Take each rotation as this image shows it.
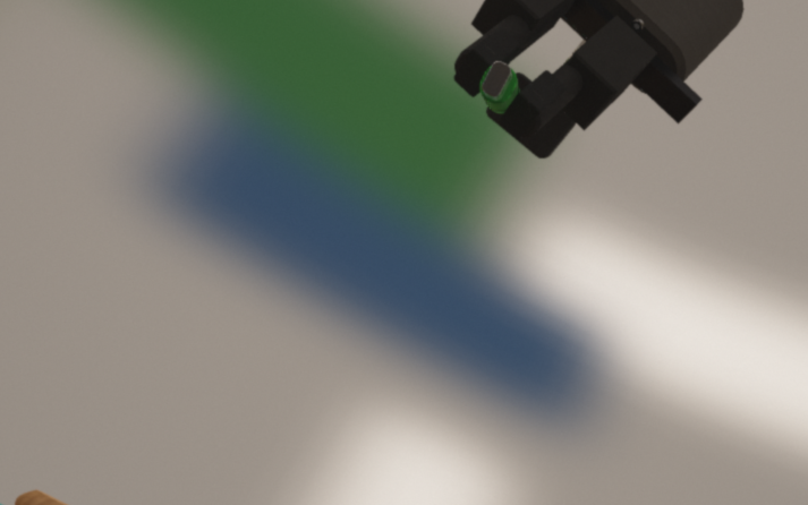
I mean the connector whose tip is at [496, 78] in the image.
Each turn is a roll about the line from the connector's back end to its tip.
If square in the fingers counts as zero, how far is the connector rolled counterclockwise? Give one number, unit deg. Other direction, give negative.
16
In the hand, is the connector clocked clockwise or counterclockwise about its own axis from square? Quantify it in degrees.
counterclockwise, 16 degrees
